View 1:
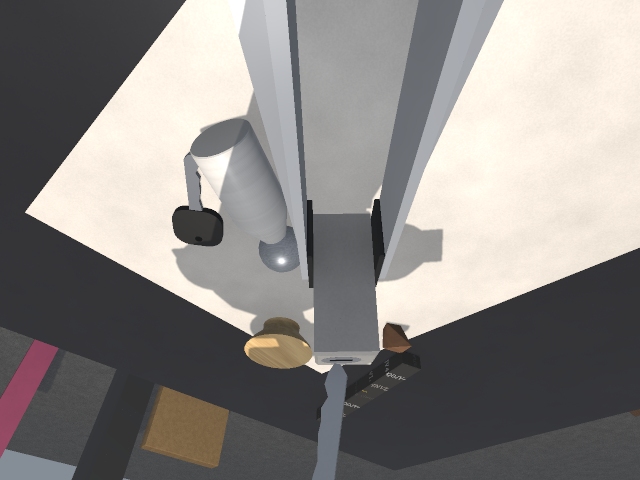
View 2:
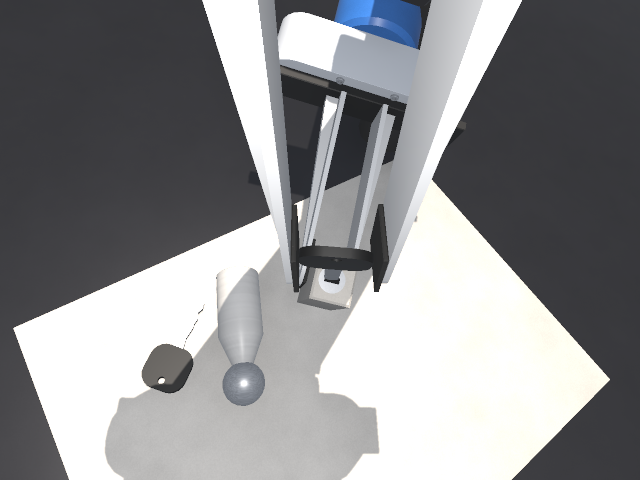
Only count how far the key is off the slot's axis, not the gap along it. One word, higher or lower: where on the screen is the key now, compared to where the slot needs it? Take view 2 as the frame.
higher

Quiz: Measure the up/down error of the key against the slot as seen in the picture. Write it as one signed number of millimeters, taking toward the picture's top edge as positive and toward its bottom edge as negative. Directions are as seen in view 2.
+1 mm

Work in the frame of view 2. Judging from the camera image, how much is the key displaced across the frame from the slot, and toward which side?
1 mm toward the left

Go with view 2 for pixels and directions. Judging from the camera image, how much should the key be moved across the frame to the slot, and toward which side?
1 mm toward the right

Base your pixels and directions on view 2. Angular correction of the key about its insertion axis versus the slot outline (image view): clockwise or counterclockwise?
clockwise

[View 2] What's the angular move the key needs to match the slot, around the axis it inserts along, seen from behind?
8 degrees clockwise

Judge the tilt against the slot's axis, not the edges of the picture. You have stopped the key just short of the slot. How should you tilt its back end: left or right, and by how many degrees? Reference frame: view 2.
Right, 9°

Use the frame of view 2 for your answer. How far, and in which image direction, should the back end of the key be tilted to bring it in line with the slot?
9° to the right

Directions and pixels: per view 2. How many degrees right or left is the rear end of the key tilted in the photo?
9° left.

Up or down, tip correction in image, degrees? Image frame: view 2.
Up 2°

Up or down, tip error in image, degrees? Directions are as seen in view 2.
Down 2°
